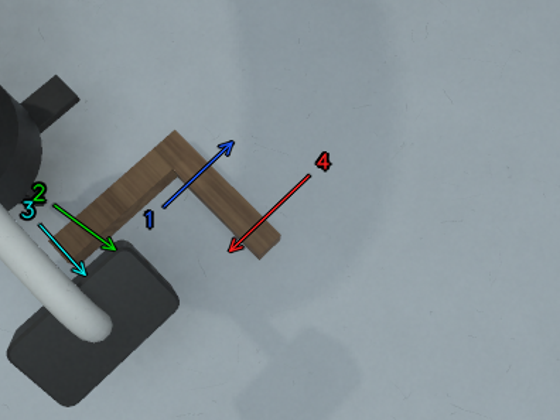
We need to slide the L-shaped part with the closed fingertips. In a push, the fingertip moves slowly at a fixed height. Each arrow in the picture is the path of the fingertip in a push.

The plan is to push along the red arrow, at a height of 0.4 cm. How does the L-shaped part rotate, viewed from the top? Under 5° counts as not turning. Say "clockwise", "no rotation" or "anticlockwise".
clockwise
